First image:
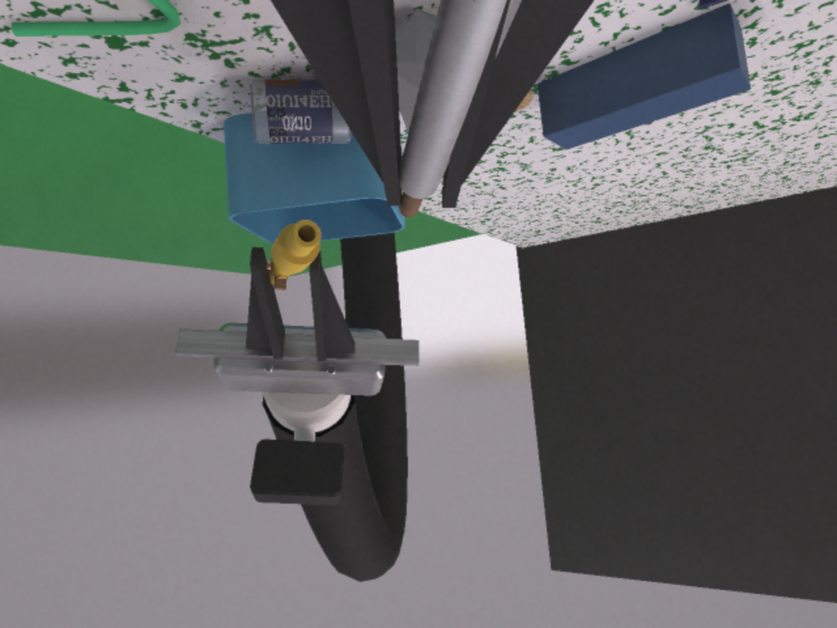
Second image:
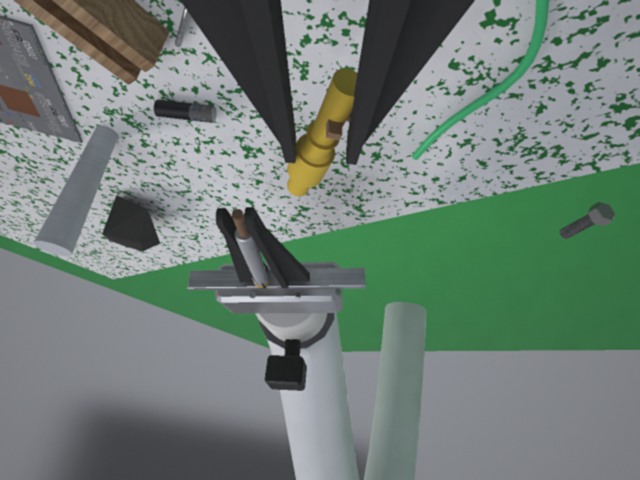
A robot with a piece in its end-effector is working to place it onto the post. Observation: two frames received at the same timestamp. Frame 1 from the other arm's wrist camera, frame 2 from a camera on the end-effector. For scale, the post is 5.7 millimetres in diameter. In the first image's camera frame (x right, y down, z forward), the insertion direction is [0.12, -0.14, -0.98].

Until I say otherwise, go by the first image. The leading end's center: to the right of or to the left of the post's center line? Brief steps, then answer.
Leading end at (307, 233), post at (408, 208)
Gap along the axis ≈ 29.9 mm
Pushed straight on, it lands at (300, 204)
Its miss has a component of 108.8 px to the left
Scale that way ≈ 3.49 px/mm
Offset = 108.8 / 3.49 = 31.2 mm
=> Left

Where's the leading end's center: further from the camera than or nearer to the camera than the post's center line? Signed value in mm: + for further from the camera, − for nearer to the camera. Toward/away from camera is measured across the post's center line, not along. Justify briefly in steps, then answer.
The first image: leading end at (307, 233), post at (408, 208)
The second image: leading end at (297, 186), post at (237, 213)
Let g be the gap along the axis, d the offset away from the first image's camera, and s the offset to the right in the first image
s ≈ -31.2 mm
In the first image it looks 19.3 mm out along the axis: 0.34 g - 0.91 d - 0.26 s = 19.3
In the second image it looks 2.6 mm out along the axis: 0.48 g + 0.81 d + 0.34 s = 2.6
Solving: g = 29.6 mm, d = -1.2 mm
=> -1.2

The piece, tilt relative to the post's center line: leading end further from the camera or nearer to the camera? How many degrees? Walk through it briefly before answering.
Leading end at (307, 233)
50 mm back along its center line: (282, 265)
If it were straight, that would be at (314, 266)
The difference has a component of 2.3 px nearer to the camera
At about 2.32 px/mm, that's 2.3 / 2.32 = 1.0 mm
Its rear end leans asin(1.0 / 50) = 1° that way, so its leading end points further from the camera
=> Further, 1 deg

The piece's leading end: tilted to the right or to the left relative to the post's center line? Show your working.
Leading end at (307, 233)
50 mm back along its center line: (282, 265)
If it were straight, that would be at (314, 266)
The difference has a component of 32.1 px to the left
At about 2.42 px/mm, that's 32.1 / 2.42 = 13.3 mm
Its rear end leans asin(13.3 / 50) = 15° that way, so its leading end points to the right
=> Right
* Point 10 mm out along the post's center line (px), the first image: (405, 218)
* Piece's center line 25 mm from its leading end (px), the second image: (312, 156)
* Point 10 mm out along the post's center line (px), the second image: (234, 204)
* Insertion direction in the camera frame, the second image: [-0.01, 0.40, 0.91]
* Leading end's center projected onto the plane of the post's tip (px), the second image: (299, 217)
